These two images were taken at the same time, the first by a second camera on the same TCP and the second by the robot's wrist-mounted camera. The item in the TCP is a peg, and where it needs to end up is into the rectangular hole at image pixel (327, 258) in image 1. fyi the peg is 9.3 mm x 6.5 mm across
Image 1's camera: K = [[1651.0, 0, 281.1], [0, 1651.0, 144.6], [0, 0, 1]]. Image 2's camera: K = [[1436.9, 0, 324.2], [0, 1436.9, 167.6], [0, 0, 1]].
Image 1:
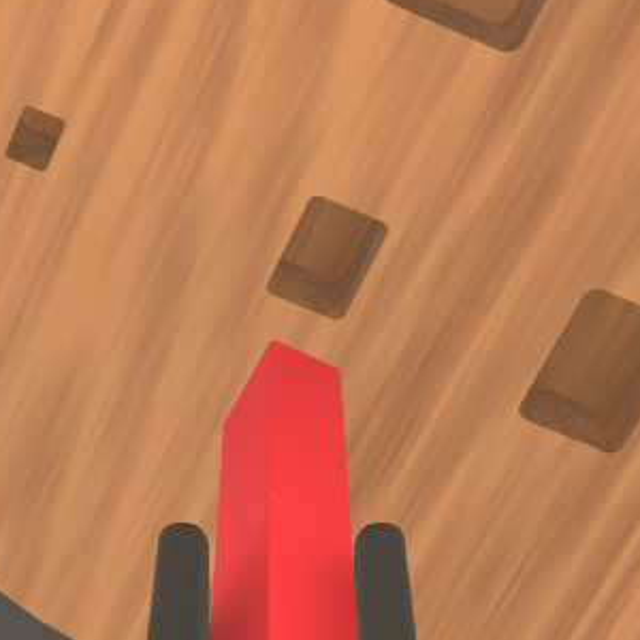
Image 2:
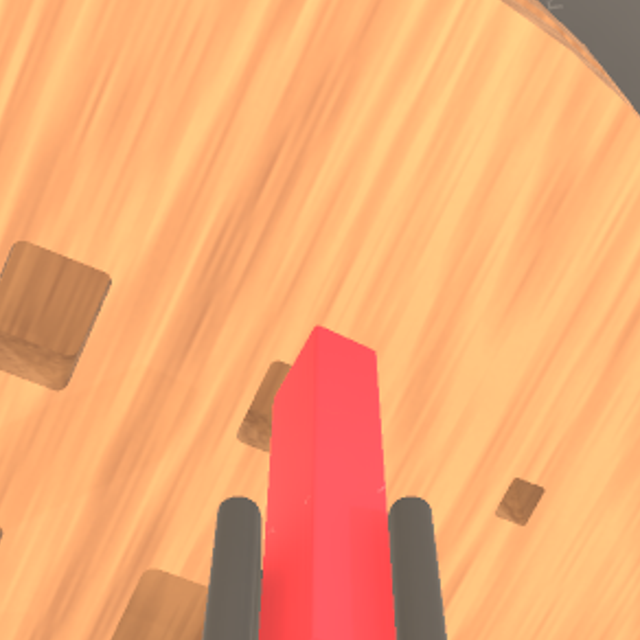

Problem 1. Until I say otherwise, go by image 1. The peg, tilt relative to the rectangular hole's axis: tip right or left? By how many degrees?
Left, 1°
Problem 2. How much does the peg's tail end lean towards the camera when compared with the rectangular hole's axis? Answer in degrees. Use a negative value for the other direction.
1
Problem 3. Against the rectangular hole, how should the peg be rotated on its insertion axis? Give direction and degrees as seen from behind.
Anticlockwise 3°
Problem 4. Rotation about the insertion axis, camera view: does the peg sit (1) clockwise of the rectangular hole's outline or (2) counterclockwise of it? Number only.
1
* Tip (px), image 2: (324, 376)
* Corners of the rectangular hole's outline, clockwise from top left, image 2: (273, 358), (340, 384), (299, 464), (233, 439)
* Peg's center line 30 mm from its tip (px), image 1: (281, 629)
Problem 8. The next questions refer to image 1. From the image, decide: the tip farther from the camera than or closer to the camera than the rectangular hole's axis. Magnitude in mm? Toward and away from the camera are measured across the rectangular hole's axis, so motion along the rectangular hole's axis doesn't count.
Farther, 8.6 mm
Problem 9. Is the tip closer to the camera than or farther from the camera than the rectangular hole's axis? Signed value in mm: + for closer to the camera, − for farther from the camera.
-8.6
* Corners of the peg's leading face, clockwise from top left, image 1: (271, 338), (342, 370), (291, 458), (221, 427)
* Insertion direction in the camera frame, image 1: [0.02, -0.38, 0.93]
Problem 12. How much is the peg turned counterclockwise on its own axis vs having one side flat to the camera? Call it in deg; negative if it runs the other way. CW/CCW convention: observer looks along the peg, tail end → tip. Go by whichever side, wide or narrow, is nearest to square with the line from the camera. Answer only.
-27
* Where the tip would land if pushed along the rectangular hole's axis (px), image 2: (323, 335)
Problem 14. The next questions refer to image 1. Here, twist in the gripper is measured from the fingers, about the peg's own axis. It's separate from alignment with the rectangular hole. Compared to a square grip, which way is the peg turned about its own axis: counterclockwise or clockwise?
Clockwise
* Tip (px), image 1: (281, 399)
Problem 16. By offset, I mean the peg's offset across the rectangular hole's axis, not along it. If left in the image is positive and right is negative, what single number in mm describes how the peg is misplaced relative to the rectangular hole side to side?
+3.7 mm
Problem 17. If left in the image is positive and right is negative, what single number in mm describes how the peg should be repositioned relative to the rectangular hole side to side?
-3.7 mm
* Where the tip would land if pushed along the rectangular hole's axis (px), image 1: (283, 347)
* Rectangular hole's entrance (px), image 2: (286, 412)
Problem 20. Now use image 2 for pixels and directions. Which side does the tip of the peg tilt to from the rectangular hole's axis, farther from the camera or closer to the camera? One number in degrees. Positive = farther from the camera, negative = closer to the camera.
-1
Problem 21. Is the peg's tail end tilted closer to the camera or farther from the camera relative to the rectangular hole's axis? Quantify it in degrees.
Farther, 1°
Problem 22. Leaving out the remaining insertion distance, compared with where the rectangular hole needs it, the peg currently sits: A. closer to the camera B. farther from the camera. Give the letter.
A
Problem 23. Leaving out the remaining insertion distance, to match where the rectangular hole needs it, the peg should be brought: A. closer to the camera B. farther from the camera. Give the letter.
B
